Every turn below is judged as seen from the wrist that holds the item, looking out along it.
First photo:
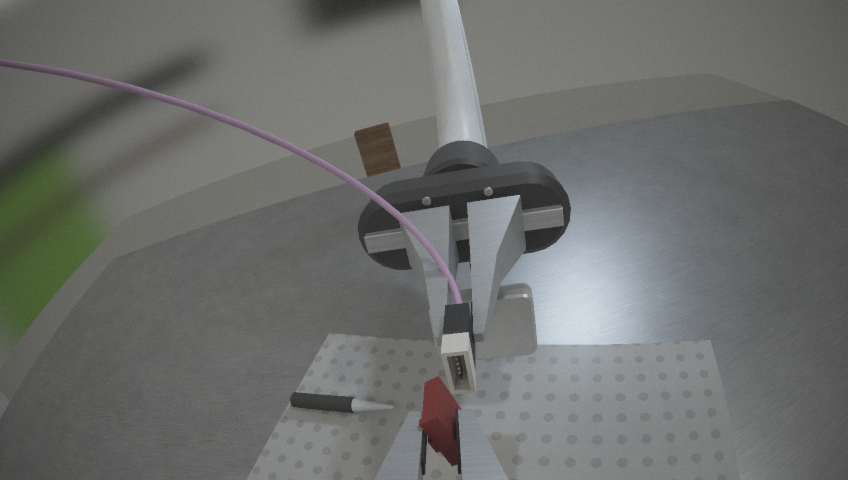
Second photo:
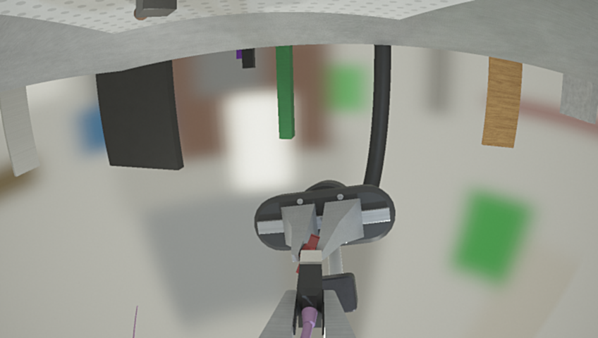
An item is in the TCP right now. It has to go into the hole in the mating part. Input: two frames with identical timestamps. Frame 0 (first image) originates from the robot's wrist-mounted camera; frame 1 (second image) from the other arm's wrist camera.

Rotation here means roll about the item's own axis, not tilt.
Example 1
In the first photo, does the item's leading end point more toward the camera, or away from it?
Away

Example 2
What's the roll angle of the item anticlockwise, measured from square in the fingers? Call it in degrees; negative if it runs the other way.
27
